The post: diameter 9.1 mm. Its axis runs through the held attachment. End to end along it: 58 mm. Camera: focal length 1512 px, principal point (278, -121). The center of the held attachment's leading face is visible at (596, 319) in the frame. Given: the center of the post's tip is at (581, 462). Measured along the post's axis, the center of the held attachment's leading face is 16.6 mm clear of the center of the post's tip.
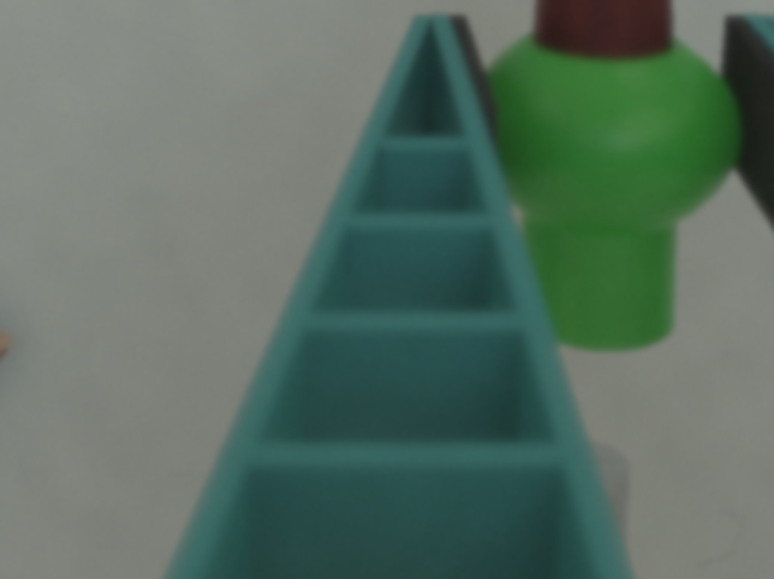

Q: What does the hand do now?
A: Shift the held attachment 1 mm left and 4 mm to the far side. Then slide it straight on.
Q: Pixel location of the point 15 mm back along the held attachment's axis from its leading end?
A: (600, 160)
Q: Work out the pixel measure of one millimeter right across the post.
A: 10.7
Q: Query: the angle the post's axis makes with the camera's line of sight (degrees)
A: 61
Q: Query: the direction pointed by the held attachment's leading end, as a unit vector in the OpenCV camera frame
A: [0.01, 0.99, 0.15]
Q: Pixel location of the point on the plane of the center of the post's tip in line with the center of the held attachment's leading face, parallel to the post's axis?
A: (590, 488)
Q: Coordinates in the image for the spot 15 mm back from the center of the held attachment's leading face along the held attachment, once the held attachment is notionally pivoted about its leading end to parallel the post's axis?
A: (602, 160)
